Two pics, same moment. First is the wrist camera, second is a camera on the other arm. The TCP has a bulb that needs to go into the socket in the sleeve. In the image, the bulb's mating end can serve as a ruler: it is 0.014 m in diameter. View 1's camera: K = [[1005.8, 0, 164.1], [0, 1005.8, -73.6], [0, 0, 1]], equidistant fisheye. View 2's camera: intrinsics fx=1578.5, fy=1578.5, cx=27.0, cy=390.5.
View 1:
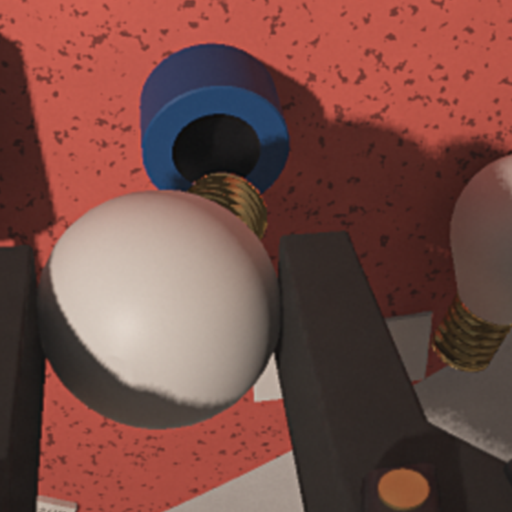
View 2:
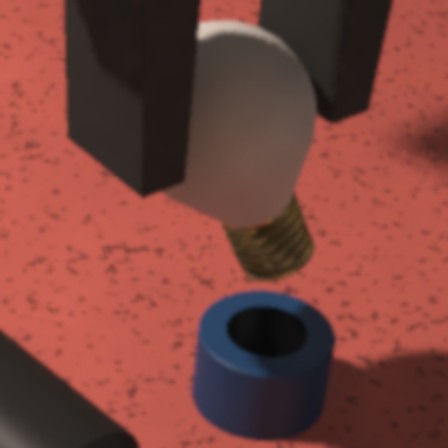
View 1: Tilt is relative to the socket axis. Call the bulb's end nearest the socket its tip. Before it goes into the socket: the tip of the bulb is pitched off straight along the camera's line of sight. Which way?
Away from the lens

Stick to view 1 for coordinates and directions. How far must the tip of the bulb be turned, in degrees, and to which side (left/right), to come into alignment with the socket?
19 degrees, left

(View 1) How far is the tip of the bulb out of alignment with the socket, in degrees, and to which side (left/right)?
19 degrees, right

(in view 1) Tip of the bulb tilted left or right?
Right
